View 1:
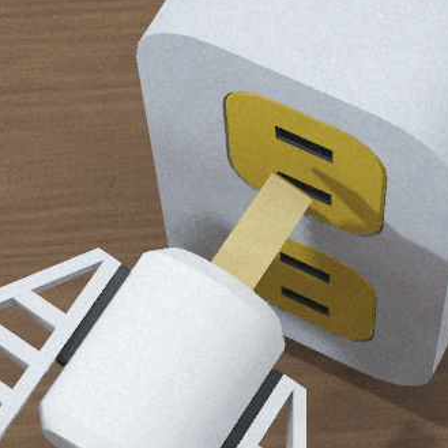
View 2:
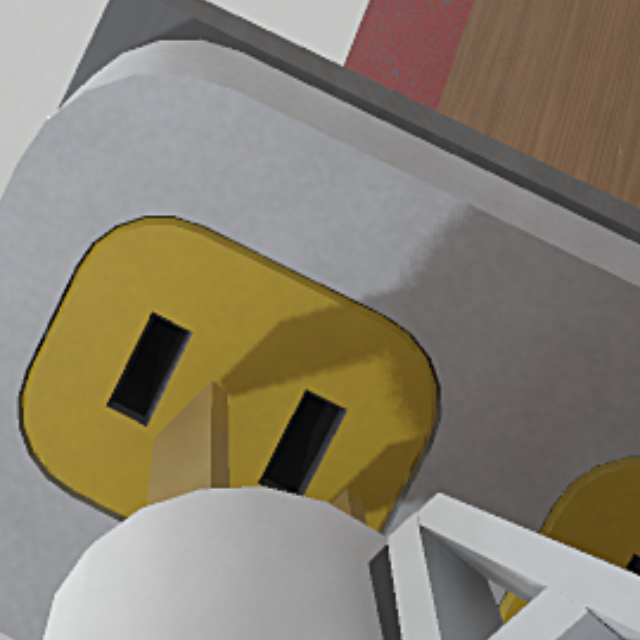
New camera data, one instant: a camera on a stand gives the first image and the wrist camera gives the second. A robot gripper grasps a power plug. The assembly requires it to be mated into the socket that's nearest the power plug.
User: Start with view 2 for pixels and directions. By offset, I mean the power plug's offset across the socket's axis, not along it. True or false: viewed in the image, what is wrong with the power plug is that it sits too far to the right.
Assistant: True
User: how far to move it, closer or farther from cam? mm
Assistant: closer, 2.3 mm
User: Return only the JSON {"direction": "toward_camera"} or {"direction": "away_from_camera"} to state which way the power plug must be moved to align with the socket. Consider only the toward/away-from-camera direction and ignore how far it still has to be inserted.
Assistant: {"direction": "toward_camera"}
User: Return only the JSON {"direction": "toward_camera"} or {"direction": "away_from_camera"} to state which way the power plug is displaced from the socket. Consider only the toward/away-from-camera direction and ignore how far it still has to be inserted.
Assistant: {"direction": "away_from_camera"}
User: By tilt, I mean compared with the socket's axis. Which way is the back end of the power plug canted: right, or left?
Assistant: It's canted right.
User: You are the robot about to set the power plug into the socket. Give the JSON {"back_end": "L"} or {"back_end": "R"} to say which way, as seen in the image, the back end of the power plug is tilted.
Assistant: {"back_end": "R"}
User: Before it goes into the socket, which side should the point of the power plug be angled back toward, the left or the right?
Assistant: It should be angled back toward the right.
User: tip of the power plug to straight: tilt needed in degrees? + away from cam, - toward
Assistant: +7°
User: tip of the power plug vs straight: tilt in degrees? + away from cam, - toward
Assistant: -7°
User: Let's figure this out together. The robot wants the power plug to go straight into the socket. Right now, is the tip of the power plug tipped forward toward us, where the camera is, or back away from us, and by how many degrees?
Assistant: Forward toward us, 7 degrees.
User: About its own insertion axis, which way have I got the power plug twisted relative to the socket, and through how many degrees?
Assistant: Clockwise, through 16 degrees.
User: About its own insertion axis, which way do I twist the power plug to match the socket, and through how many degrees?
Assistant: Counterclockwise, through 16 degrees.
